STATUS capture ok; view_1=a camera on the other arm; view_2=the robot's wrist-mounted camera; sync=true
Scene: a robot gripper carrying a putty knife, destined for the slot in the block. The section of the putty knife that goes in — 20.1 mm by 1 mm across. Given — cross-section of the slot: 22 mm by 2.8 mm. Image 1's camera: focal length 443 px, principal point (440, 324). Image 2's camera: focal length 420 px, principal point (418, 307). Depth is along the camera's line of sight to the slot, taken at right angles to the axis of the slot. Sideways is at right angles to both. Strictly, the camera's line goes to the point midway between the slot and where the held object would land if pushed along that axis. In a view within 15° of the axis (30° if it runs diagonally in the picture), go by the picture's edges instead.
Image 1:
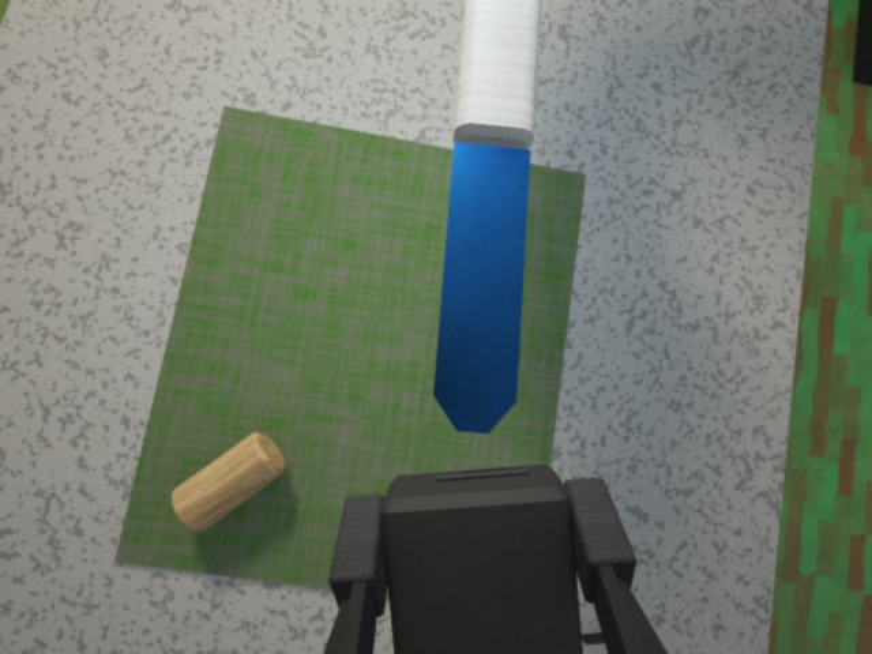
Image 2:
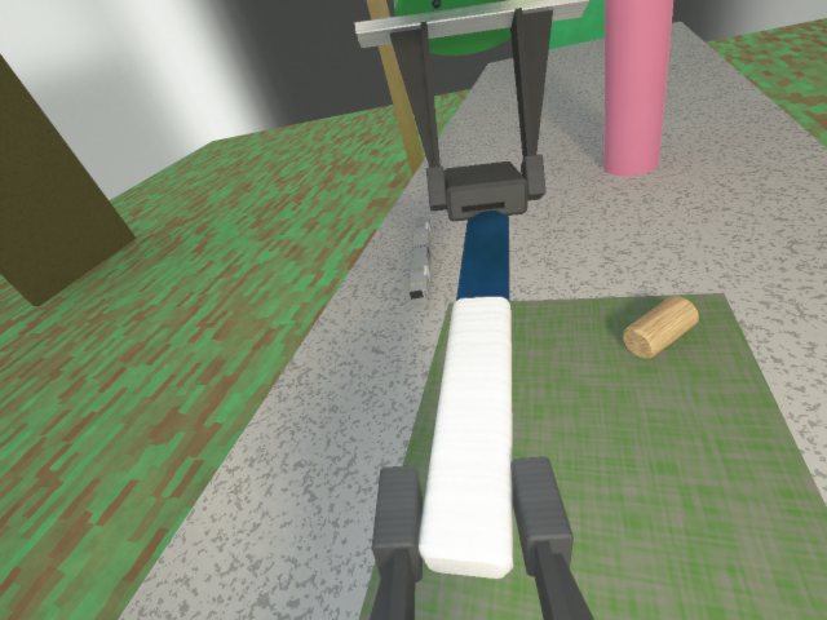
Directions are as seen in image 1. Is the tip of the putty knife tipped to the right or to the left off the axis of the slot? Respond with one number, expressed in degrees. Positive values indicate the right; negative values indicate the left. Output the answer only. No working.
-9

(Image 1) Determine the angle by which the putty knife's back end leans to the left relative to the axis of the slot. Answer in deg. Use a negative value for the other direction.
-9

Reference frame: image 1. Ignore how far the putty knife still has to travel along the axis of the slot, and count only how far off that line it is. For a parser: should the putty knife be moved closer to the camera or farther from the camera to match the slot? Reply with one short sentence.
It should be moved farther from the camera.

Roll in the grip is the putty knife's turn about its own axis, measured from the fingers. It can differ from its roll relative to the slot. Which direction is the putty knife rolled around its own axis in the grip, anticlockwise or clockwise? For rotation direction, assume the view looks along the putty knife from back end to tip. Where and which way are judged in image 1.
Anticlockwise

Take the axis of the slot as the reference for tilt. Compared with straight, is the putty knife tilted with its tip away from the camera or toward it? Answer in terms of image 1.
It's tilted with its tip toward the camera.

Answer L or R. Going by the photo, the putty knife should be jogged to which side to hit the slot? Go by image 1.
R

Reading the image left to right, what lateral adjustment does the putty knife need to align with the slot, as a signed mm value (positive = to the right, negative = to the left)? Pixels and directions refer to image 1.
+1.4 mm

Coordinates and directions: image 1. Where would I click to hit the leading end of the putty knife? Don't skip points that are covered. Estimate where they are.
(472, 432)

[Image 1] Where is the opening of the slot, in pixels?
(482, 475)

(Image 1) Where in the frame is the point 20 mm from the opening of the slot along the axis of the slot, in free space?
(474, 393)

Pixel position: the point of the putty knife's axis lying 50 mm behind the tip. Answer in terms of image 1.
(486, 232)

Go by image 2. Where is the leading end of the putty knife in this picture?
(488, 211)

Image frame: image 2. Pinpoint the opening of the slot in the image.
(483, 207)

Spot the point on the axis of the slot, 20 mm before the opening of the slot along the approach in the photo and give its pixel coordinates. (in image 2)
(488, 220)

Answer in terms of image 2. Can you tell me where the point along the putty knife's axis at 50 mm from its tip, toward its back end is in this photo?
(484, 270)

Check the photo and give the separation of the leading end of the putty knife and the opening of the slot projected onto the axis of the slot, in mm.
10.9 mm

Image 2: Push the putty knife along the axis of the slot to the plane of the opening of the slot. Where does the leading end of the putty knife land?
(485, 205)

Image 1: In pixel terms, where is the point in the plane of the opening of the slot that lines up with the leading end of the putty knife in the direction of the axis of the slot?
(476, 477)
